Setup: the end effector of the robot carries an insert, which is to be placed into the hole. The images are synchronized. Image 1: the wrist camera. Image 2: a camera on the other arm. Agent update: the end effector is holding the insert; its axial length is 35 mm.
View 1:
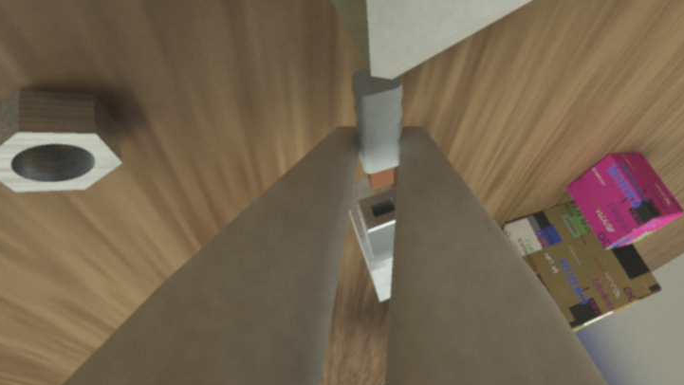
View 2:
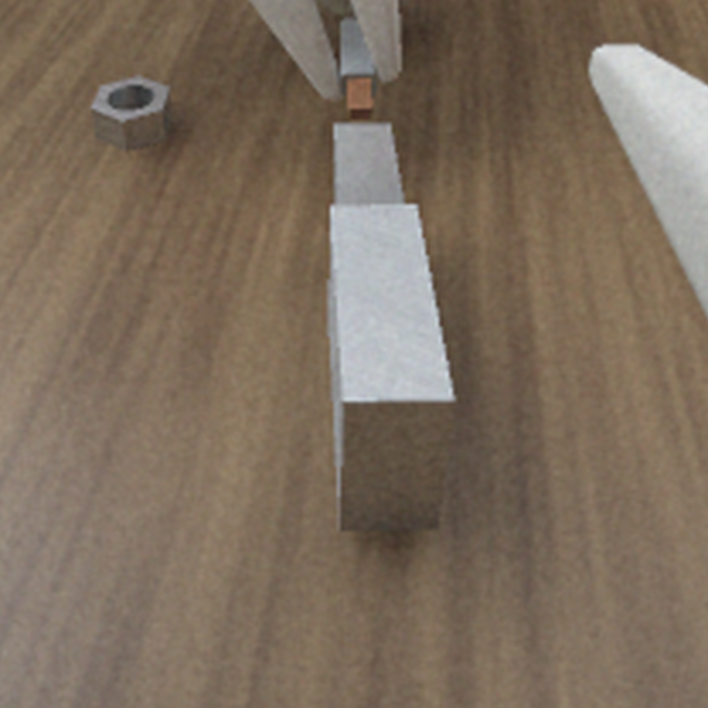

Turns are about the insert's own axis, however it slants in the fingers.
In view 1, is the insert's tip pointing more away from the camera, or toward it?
away
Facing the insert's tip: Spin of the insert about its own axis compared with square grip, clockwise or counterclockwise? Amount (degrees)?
clockwise, 20.1 degrees
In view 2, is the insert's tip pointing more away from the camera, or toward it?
toward
